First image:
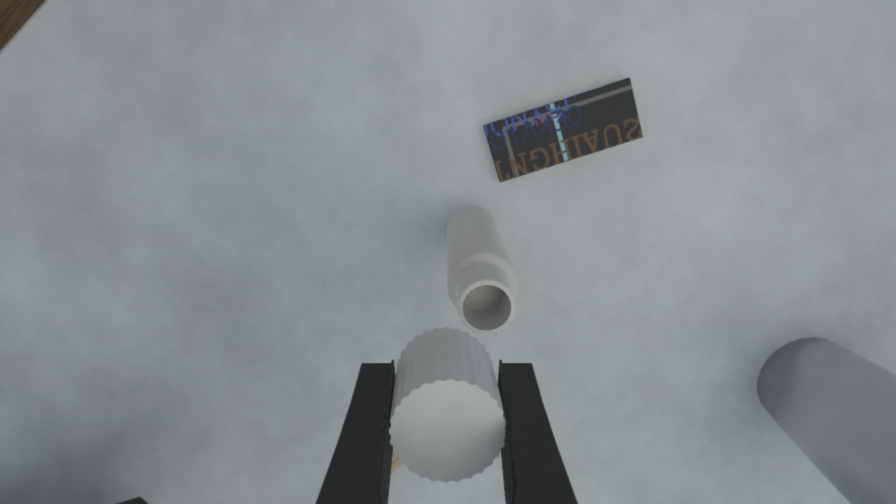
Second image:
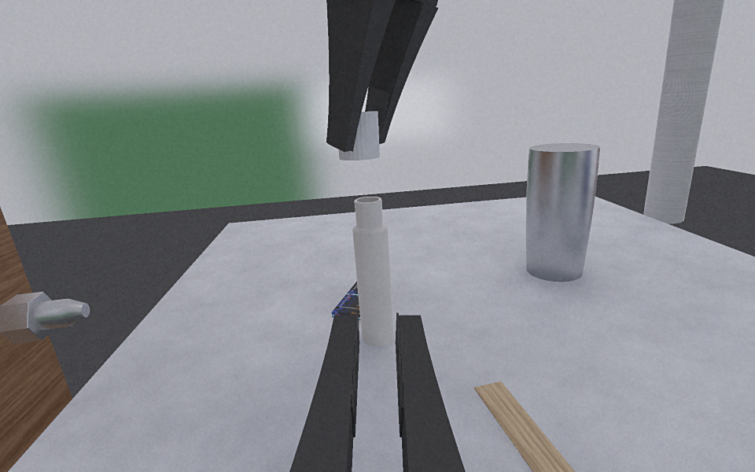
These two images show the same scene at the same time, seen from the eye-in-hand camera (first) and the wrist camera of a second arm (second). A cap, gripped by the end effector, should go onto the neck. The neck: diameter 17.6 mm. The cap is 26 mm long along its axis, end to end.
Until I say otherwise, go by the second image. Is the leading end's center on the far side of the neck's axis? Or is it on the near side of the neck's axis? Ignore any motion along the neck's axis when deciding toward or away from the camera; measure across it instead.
near side
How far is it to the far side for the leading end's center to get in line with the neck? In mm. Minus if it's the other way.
13.2
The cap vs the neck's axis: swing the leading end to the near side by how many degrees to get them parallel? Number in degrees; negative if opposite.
-1.3
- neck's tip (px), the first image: (486, 308)
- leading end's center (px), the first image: (444, 371)
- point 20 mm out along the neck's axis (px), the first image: (492, 335)
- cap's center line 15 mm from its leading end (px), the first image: (446, 404)
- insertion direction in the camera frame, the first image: [0.00, -0.27, 0.96]
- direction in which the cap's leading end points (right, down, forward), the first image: [-0.03, -0.27, 0.96]
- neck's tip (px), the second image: (367, 199)
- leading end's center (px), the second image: (359, 157)
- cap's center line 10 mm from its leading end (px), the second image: (358, 140)
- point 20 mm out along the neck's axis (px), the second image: (365, 168)
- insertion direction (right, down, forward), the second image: [0.07, 0.94, 0.32]
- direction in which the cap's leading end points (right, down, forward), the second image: [0.05, 0.95, 0.30]
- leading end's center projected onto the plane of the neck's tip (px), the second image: (363, 205)
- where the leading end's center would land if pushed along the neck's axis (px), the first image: (445, 325)
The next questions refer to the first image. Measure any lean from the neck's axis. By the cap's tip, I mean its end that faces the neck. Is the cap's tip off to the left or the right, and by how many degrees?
The left, 1.7°
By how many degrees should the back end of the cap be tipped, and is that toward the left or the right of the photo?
1.7°, toward the left.
